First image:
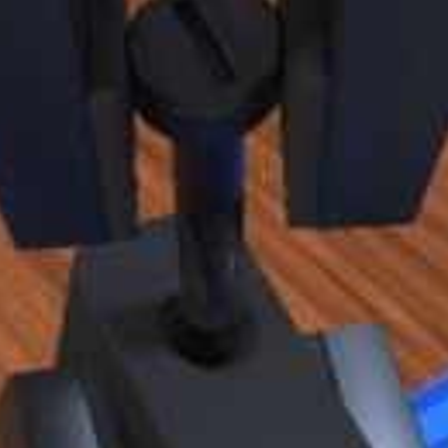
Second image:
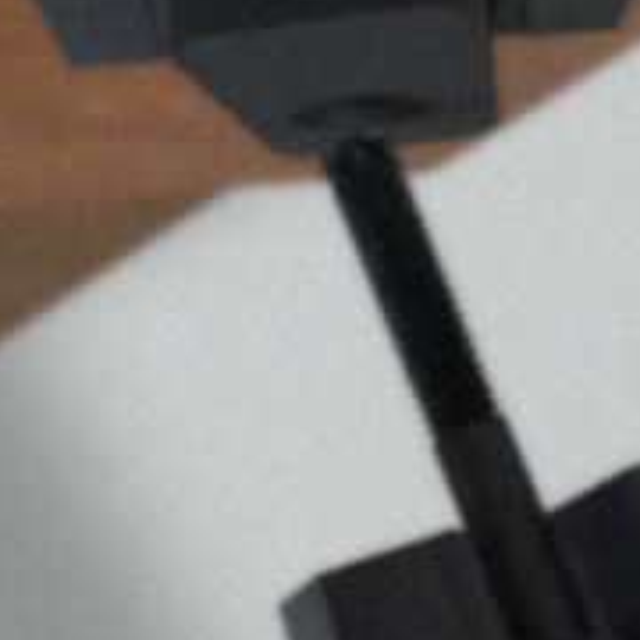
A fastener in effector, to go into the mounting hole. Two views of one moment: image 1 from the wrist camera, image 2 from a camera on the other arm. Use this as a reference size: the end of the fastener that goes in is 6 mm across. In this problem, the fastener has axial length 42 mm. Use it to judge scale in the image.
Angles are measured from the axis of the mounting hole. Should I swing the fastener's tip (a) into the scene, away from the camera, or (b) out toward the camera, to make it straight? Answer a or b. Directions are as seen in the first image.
b

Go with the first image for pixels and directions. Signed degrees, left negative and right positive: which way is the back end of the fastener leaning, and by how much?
-8°

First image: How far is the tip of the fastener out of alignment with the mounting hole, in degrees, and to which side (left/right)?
8 degrees, right

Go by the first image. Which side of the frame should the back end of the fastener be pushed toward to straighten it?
Right

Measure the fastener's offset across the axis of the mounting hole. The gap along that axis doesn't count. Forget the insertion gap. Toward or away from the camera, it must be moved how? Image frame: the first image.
Toward the camera

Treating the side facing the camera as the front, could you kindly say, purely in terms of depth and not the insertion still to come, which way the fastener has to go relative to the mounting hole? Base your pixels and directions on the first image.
Toward the front

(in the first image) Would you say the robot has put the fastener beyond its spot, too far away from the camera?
Yes
